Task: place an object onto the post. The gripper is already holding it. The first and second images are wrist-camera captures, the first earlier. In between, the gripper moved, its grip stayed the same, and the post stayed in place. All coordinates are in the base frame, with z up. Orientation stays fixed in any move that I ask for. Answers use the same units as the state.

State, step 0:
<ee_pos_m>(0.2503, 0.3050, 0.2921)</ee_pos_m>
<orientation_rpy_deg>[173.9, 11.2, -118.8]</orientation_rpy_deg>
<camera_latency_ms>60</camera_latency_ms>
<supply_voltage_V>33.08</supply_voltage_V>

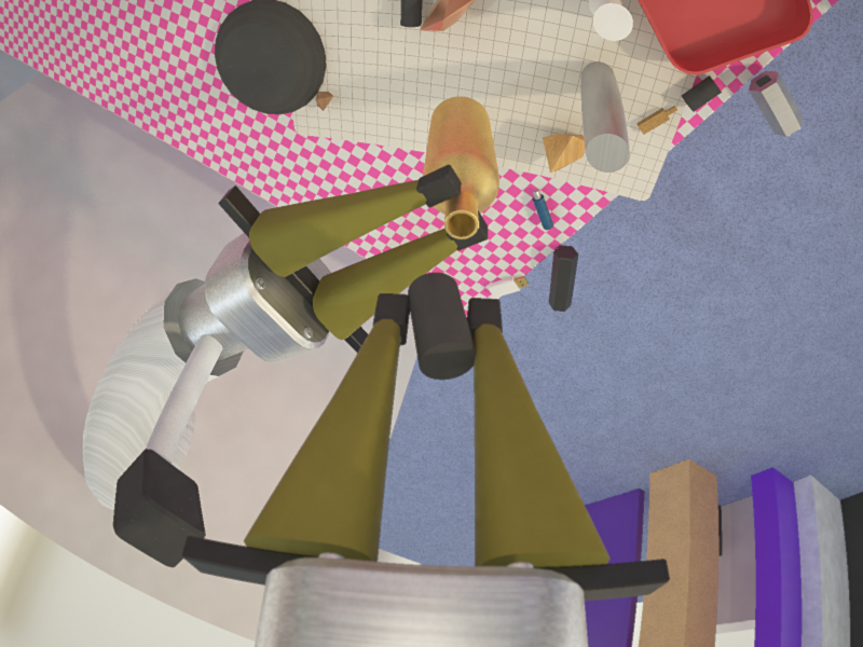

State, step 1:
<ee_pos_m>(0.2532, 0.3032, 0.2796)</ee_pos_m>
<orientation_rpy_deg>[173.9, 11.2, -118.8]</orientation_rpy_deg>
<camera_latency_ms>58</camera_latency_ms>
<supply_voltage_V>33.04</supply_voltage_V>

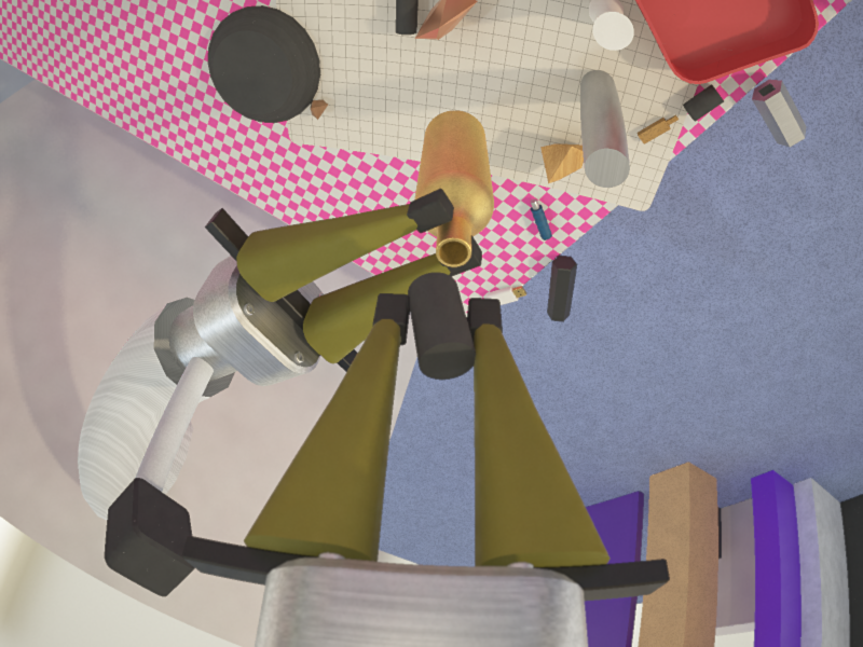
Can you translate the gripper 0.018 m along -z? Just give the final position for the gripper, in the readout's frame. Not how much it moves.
(0.2532, 0.3032, 0.2616)
